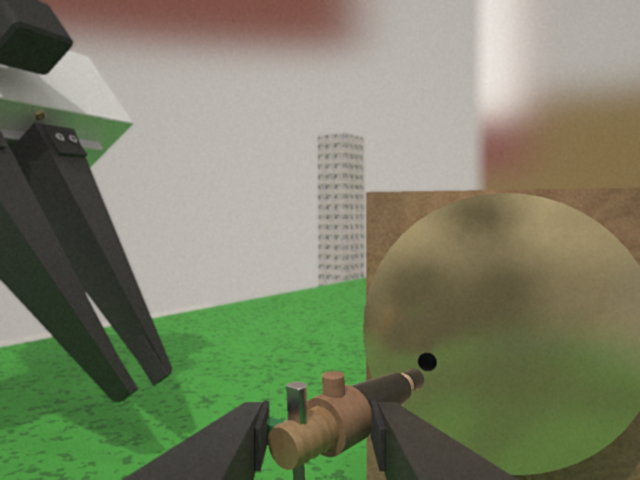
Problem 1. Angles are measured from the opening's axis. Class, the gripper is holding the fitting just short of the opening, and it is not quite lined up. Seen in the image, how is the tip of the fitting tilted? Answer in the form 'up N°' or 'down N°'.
up 4.6°
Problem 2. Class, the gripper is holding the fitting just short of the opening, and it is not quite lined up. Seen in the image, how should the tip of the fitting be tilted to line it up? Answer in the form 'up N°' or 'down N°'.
down 4.6°
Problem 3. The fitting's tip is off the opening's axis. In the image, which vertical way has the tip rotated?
Up
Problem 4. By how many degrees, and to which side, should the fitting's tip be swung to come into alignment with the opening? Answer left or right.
27.2 degrees, left
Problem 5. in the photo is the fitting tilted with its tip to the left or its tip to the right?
right
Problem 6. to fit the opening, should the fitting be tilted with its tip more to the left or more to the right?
left
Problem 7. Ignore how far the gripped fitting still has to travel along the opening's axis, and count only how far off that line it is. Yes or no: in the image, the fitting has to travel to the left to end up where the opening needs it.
No
